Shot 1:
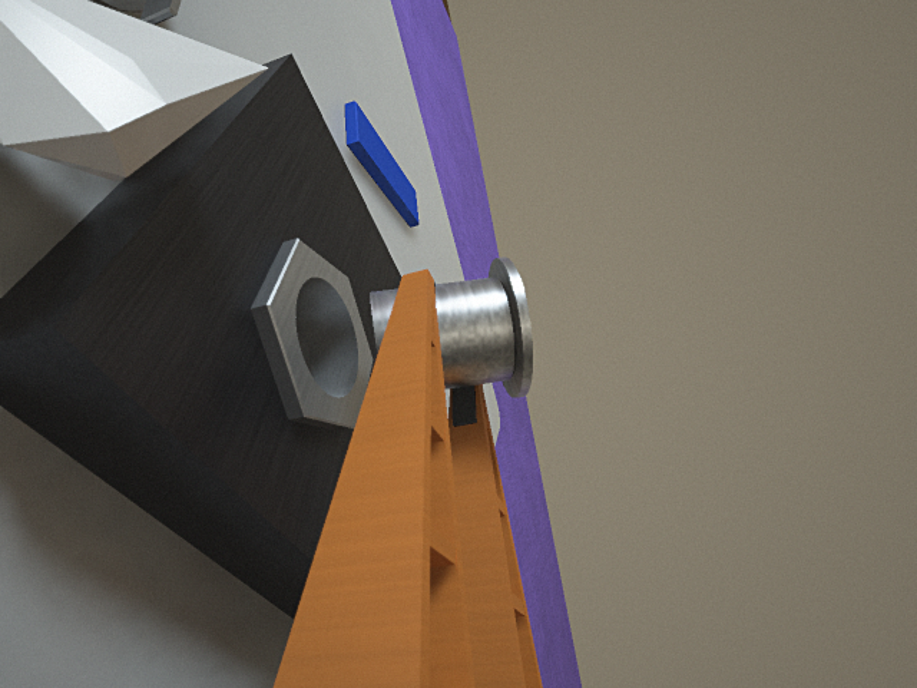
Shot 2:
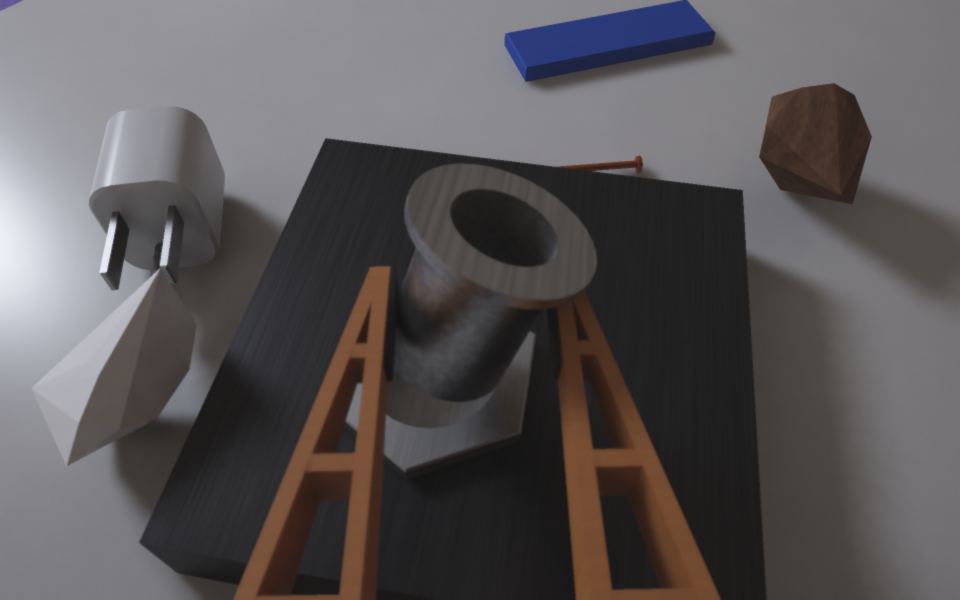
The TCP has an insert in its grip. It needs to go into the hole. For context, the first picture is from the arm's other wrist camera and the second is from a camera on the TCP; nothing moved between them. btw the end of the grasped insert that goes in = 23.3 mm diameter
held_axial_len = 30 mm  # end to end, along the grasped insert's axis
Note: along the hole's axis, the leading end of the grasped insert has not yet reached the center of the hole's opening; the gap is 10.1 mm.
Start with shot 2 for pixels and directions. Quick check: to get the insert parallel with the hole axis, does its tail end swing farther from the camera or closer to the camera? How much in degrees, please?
7.9° closer
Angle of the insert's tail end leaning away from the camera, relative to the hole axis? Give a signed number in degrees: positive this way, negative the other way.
+7.9
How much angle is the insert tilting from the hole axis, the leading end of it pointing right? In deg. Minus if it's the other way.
-20.8
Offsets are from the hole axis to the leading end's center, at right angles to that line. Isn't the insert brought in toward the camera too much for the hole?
Yes
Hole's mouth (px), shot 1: (330, 337)
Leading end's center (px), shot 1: (376, 345)
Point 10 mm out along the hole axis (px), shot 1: (371, 327)
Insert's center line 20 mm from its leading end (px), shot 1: (466, 333)
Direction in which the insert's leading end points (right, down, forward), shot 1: [-0.98, 0.13, -0.12]
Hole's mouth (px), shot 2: (431, 365)
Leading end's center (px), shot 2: (445, 349)
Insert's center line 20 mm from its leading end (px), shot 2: (482, 273)
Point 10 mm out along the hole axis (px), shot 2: (429, 337)
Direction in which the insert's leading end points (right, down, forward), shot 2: [-0.34, 0.68, 0.65]
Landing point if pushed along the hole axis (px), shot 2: (447, 377)
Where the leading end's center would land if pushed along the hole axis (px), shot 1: (335, 354)
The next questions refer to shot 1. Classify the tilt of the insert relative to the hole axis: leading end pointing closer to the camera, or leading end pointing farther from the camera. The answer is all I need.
Closer
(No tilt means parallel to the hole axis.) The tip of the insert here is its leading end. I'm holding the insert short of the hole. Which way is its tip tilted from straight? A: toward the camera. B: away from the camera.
A
